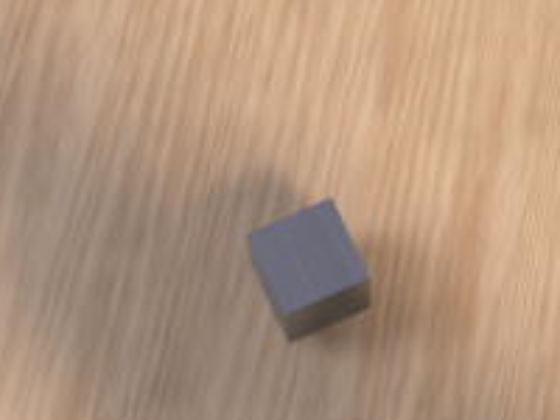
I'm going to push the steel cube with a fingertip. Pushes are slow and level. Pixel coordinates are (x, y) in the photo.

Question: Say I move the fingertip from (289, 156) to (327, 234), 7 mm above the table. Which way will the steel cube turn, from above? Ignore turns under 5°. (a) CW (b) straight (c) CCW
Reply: a

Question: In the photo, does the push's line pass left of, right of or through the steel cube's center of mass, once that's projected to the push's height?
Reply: Right of it

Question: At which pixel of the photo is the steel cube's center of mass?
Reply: (309, 271)
